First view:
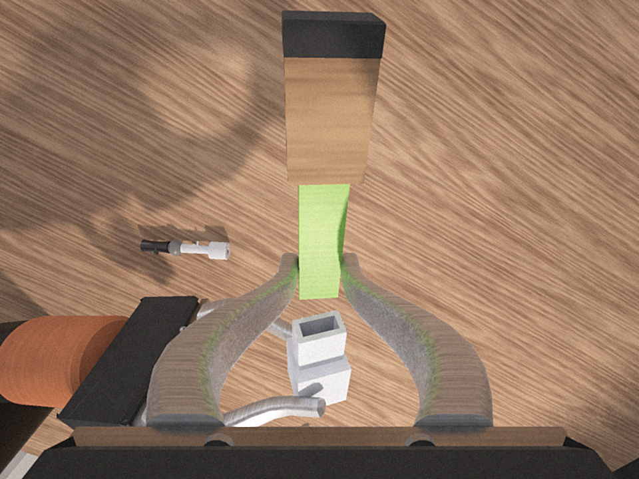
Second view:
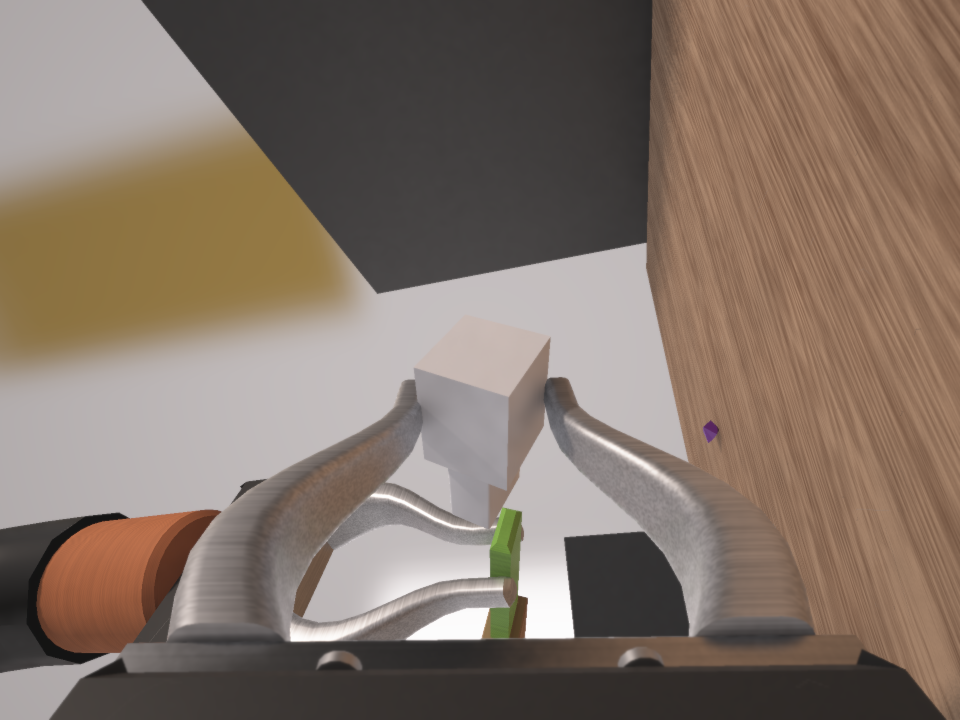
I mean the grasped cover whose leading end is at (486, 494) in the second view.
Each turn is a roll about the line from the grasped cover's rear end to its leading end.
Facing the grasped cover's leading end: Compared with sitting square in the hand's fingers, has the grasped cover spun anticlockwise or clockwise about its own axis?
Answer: anticlockwise

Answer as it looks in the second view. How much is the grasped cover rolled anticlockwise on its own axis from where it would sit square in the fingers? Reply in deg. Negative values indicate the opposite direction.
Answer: -27

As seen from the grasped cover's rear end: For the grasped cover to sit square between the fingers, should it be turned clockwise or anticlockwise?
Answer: anticlockwise
